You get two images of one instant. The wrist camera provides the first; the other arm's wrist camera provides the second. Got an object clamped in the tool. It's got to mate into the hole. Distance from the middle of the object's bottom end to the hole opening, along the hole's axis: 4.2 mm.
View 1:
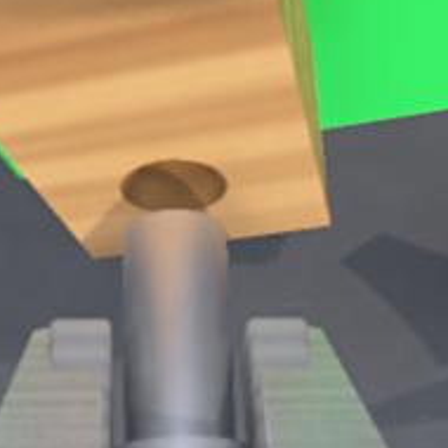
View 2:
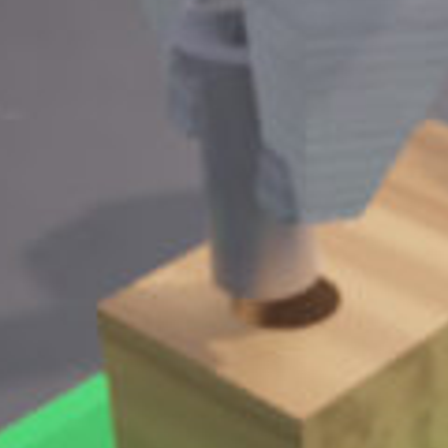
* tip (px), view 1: (174, 234)
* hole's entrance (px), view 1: (173, 188)
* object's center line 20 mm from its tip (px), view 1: (179, 423)
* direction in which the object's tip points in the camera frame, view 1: [-0.03, -0.92, 0.38]
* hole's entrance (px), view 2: (285, 299)
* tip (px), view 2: (264, 270)
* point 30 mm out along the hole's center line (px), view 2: (272, 12)
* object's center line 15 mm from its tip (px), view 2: (256, 130)
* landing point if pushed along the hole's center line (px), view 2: (266, 306)
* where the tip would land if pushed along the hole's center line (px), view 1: (174, 198)
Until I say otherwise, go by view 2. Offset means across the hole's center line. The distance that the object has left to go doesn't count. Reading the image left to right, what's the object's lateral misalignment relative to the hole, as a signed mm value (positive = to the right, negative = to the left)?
-1.9 mm
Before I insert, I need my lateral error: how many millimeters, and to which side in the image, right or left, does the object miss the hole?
1.9 mm, left
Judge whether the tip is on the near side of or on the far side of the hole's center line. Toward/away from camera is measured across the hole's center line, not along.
near side
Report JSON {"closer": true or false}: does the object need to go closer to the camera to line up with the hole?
{"closer": false}
